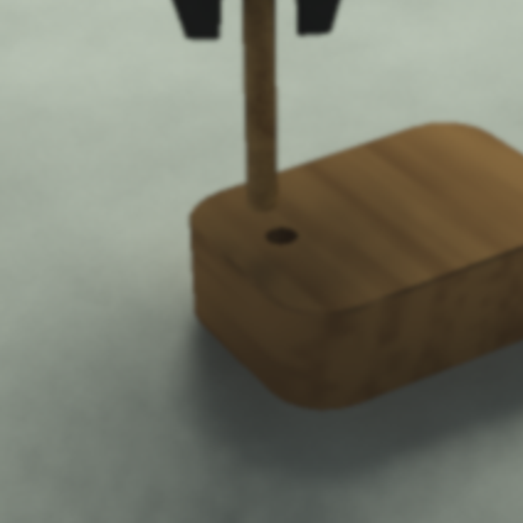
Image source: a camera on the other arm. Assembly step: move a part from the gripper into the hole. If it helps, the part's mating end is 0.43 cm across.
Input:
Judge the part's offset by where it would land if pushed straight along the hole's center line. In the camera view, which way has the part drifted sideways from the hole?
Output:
To the left
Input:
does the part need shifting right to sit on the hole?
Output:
yes
